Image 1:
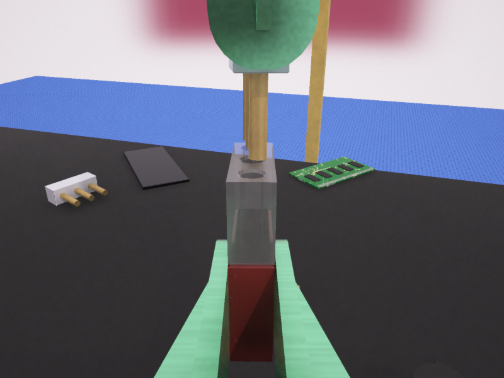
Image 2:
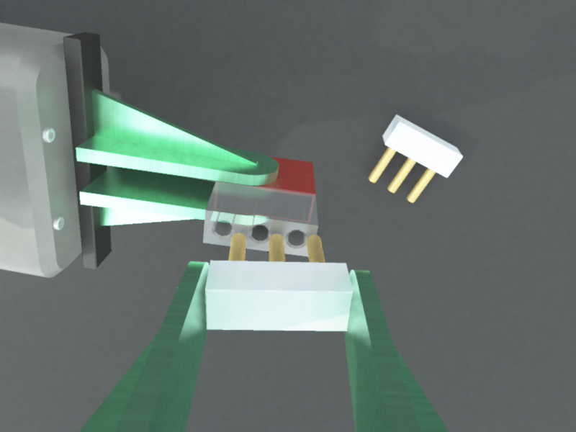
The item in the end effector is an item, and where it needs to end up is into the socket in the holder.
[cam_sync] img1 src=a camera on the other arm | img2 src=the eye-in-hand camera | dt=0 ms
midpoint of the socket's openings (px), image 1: [252, 159]
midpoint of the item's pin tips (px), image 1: [253, 148]
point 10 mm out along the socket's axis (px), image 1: [252, 123]
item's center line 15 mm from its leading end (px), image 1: [254, 95]
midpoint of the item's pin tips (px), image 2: [276, 240]
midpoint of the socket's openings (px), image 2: [259, 234]
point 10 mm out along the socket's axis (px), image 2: [257, 250]
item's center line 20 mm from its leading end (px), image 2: [277, 277]
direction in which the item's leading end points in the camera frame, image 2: [-0.04, -0.48, 0.88]
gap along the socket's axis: 1.6 mm
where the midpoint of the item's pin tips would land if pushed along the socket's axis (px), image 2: [276, 237]
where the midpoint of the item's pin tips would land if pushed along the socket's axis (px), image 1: [253, 153]
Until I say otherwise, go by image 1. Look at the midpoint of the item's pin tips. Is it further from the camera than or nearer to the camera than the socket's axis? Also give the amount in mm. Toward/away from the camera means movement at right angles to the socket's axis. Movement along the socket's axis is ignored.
5.5 mm further
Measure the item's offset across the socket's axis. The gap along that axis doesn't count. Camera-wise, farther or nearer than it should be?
Farther
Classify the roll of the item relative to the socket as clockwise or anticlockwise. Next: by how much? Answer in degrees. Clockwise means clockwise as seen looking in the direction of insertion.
5° anticlockwise
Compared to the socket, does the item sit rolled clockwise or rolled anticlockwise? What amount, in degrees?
5° anticlockwise
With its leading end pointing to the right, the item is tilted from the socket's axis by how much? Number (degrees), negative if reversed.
0
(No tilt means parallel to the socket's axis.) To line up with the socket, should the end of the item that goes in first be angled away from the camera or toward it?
away
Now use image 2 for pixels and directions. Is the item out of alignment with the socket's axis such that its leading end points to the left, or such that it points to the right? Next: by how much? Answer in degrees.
3° left
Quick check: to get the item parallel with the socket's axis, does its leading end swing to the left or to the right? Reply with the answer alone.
right
